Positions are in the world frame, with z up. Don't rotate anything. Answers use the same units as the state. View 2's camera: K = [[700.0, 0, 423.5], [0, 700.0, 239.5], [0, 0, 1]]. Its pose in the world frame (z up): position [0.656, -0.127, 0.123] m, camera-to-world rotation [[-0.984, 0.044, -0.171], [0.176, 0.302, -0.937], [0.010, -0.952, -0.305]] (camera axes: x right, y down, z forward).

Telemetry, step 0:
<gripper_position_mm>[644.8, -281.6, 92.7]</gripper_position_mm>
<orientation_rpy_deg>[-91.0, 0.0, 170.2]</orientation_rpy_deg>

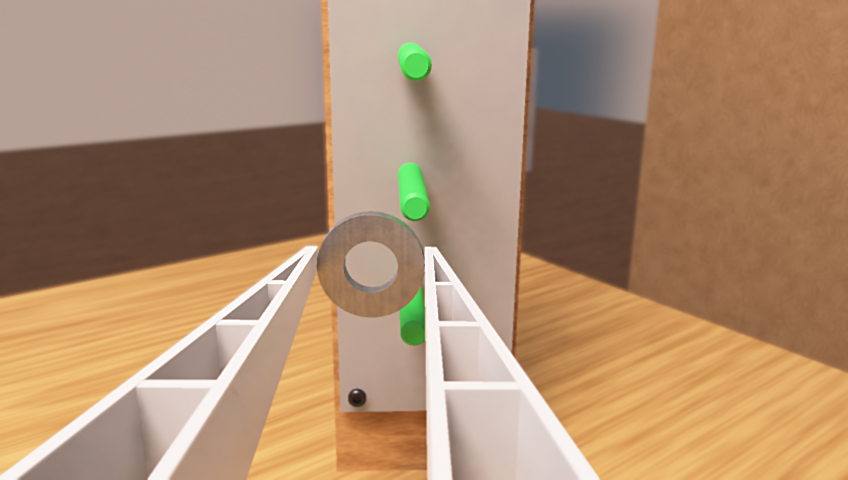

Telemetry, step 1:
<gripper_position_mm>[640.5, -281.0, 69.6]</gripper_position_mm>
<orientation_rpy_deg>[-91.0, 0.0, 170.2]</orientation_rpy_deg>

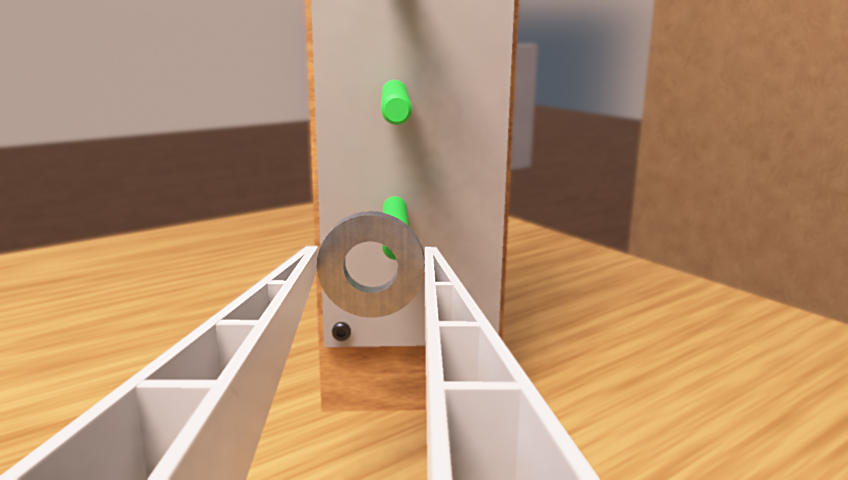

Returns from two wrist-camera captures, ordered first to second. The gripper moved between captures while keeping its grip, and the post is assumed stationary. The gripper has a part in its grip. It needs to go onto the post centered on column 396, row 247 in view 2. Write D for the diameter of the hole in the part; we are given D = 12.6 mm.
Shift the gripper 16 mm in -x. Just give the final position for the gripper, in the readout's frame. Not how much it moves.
[624.5, -281.0, 69.6]
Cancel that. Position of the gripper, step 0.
[644.8, -281.6, 92.7]
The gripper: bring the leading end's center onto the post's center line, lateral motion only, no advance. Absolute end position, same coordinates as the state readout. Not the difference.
[634.6, -280.3, 71.8]
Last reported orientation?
[-91.0, 0.0, 170.2]
